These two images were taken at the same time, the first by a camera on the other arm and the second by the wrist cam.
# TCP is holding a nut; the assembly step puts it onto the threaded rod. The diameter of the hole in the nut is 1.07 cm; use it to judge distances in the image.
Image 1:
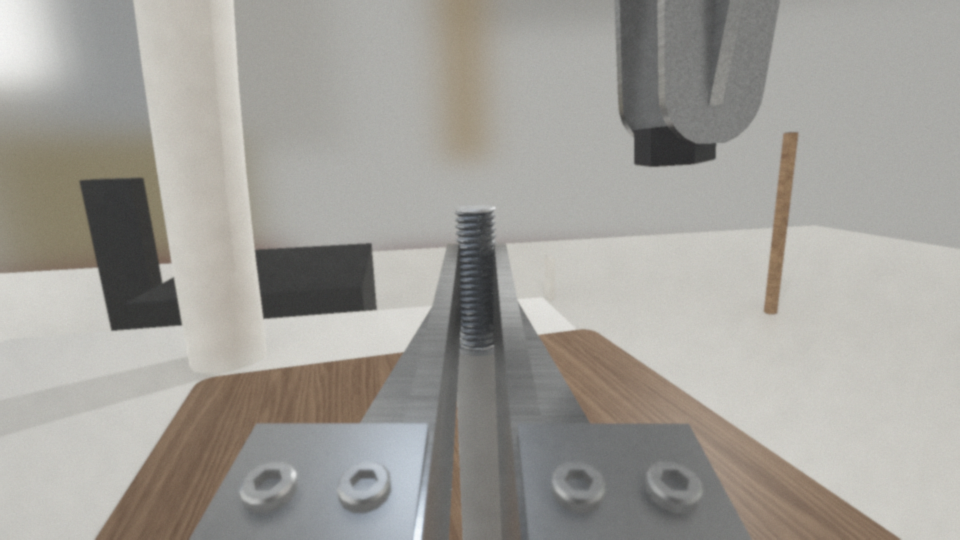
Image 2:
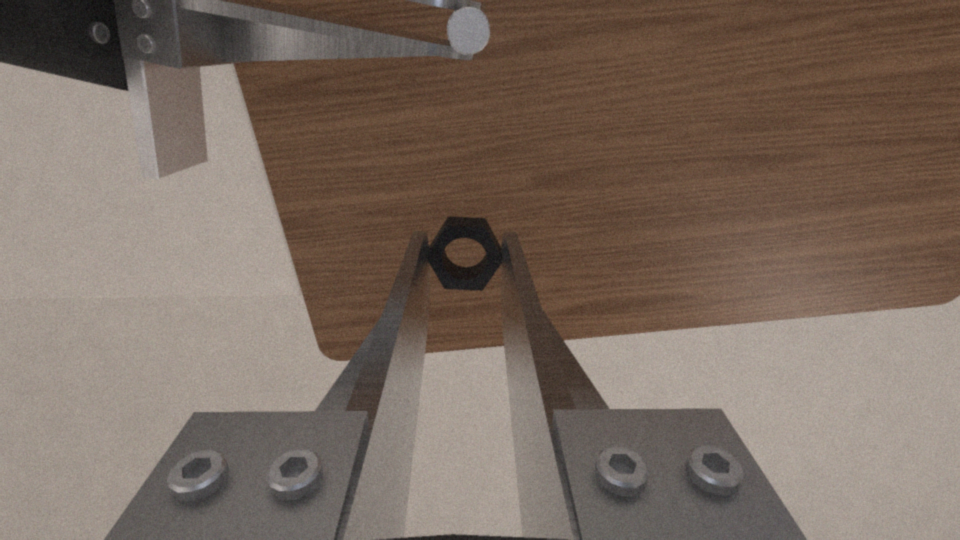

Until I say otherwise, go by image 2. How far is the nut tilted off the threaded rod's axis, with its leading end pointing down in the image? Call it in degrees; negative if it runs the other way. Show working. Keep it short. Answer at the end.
Leading end at (465, 247)
10 mm back along its center line: (464, 261)
If it were straight, that would be at (465, 264)
The difference has a component of 3.1 px up in the image
At about 3.83 px/mm, that's 3.1 / 3.83 = 0.8 mm
Its tail end leans asin(0.8 / 10) = 5° that way, so its leading end points down in the image
Answer: 5
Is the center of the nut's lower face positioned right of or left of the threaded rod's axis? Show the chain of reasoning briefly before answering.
Leading end at (465, 247), threaded rod at (468, 31)
Gap along the axis ≈ 8.8 mm
Pushed straight on, it lands at (465, 234)
Its miss has a component of 5.0 px left
Scale that way ≈ 4.05 px/mm
Offset = 5.0 / 4.05 = 1.2 mm
Answer: left
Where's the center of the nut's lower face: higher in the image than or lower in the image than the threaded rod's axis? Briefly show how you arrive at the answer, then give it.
Leading end at (465, 247), threaded rod at (468, 31)
Gap along the axis ≈ 8.8 mm
Pushed straight on, it lands at (465, 234)
Its miss has a component of 201.1 px down in the image
Scale that way ≈ 4.1 px/mm
Offset = 201.1 / 4.1 = 49.0 mm
Answer: lower
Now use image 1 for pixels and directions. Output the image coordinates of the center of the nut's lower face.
(673, 162)
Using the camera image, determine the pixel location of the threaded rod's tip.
(475, 207)
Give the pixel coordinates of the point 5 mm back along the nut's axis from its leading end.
(673, 141)
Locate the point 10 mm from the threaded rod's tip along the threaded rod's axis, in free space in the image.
(473, 163)
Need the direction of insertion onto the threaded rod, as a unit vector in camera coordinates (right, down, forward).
[0.03, 0.97, 0.23]
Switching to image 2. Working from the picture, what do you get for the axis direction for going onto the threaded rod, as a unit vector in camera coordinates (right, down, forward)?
[-0.02, -0.45, 0.89]
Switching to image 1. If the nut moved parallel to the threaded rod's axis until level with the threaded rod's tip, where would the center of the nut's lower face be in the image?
(671, 198)
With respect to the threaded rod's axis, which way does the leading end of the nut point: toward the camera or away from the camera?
away
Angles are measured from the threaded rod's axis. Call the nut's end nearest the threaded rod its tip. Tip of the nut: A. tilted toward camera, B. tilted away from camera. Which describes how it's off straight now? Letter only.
B
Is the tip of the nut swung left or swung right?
It's swung right.
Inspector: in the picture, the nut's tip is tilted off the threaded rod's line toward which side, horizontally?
Right
